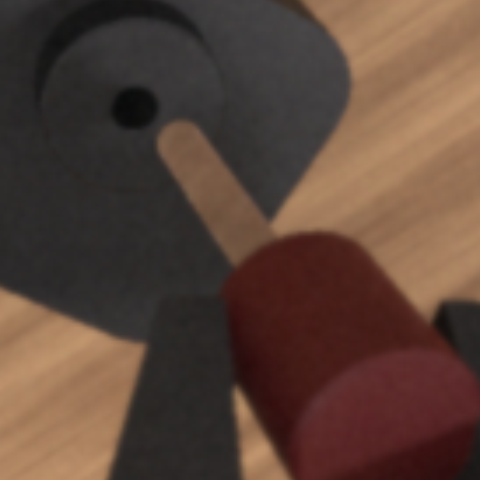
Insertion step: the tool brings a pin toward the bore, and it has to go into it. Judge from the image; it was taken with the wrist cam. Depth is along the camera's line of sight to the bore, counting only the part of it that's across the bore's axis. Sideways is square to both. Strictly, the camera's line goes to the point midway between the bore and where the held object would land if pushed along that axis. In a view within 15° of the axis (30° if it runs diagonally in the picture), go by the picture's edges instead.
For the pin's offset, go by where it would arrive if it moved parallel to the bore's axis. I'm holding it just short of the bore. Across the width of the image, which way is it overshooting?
To the right.
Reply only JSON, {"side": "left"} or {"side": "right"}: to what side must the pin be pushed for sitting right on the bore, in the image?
{"side": "left"}
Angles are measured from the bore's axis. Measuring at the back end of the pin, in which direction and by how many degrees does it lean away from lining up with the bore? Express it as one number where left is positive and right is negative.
-6°
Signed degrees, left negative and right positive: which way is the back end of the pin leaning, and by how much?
+6°
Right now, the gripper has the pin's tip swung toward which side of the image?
Left
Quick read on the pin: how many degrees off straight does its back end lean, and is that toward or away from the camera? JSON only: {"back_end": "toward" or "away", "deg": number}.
{"back_end": "away", "deg": 4}
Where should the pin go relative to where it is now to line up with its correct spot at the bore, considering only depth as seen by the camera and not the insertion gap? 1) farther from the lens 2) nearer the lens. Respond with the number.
2
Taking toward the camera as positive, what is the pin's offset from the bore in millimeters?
-1.1 mm
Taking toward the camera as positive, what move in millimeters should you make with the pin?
1.1 mm
